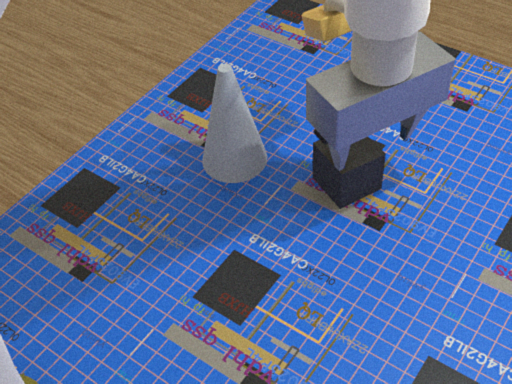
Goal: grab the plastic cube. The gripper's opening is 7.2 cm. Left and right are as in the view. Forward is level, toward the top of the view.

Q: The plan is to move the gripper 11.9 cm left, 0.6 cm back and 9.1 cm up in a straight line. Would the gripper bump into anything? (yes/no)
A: no
